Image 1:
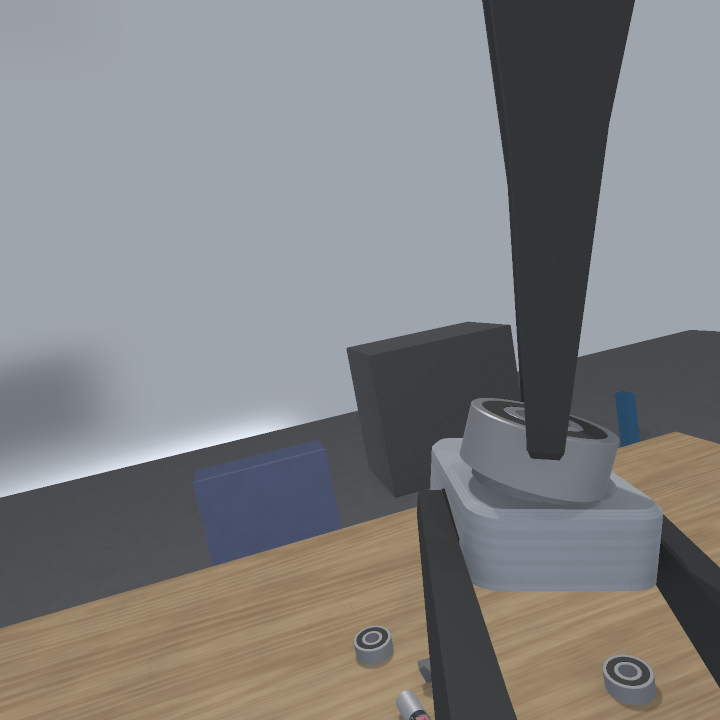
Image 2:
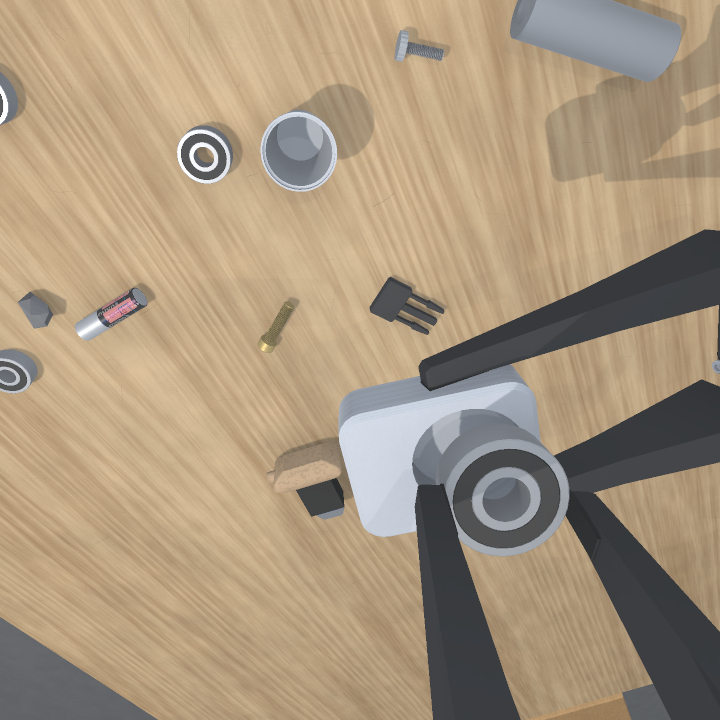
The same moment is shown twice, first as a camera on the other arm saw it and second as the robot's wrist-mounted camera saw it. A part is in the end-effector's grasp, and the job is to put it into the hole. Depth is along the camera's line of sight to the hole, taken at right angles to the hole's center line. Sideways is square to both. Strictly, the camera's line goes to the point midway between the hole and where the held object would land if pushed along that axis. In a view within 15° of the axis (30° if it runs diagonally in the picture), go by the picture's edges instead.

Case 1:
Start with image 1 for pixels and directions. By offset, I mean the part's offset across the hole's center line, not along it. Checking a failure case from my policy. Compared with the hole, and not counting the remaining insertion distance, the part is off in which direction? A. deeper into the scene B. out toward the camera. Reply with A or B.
B
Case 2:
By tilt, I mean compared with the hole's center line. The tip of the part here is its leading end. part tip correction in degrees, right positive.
10
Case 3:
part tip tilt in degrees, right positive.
-10
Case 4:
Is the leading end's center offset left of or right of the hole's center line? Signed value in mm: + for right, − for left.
-3
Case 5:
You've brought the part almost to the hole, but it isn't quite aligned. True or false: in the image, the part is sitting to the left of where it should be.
True
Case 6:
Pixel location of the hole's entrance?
[541, 476]
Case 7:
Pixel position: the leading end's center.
[529, 470]
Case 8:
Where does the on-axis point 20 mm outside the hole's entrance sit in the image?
[547, 389]
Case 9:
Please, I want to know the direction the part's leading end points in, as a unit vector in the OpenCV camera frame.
[-0.19, 0.97, 0.15]
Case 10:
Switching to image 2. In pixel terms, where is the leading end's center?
[494, 478]
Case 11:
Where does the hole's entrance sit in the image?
[470, 461]
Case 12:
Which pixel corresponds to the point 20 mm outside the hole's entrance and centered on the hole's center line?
[490, 509]
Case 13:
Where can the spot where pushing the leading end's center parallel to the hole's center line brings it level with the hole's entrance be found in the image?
[490, 471]
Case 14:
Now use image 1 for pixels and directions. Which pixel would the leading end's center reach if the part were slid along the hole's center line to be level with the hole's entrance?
[528, 484]
